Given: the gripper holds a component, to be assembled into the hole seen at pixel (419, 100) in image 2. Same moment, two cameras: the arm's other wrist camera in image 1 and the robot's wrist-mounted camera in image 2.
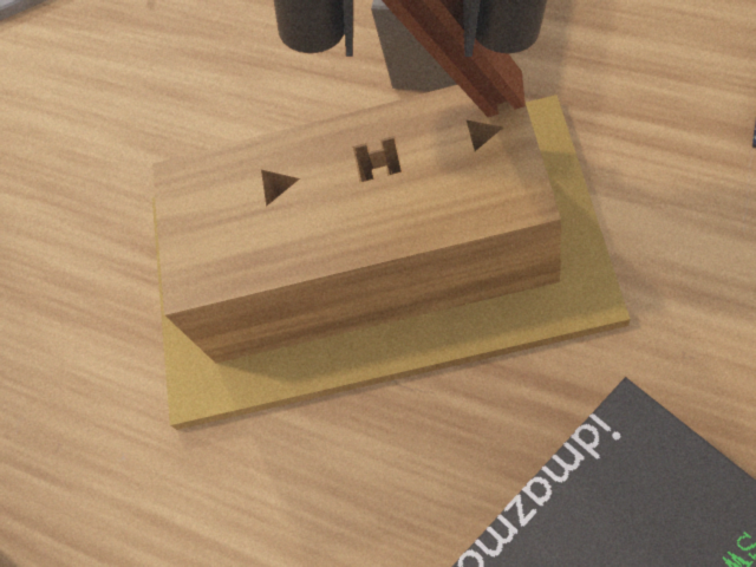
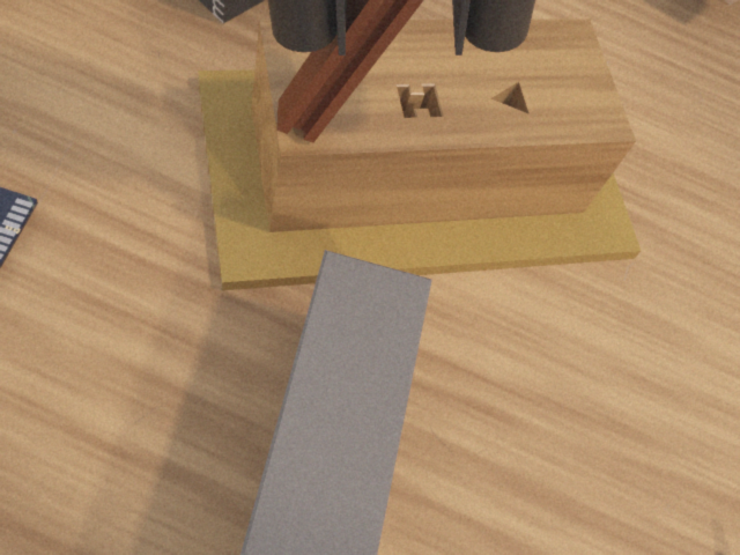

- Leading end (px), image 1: (506, 95)
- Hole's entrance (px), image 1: (377, 159)
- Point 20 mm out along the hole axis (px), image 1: (358, 101)
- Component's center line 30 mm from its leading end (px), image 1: (440, 16)
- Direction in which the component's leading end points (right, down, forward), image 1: [0.50, 0.29, 0.82]
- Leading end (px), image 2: (294, 123)
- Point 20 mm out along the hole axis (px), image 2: (442, 34)
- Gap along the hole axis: 1.6 mm
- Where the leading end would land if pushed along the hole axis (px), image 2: (293, 128)
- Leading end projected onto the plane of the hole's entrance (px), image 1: (506, 100)

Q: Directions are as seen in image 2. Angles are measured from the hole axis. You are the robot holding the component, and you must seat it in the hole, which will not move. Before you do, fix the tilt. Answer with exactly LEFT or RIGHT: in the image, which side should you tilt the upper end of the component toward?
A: LEFT

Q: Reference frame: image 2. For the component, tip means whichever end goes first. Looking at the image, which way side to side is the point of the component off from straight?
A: Left

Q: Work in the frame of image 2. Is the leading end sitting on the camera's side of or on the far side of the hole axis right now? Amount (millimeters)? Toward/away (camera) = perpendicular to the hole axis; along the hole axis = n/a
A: Camera's side, 15.9 mm

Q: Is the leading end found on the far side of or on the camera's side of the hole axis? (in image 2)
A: Camera's side

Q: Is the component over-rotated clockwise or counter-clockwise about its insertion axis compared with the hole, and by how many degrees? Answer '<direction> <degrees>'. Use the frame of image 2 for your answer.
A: clockwise 10

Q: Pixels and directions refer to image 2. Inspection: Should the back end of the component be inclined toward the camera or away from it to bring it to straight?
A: The back end should be inclined 8° toward the camera.

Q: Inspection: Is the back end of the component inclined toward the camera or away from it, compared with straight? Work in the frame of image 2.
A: The back end is inclined 8° away from the camera.

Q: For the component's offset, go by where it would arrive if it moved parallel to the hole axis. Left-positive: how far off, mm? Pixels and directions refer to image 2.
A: 23.9 mm

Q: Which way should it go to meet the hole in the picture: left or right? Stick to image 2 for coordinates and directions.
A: Right
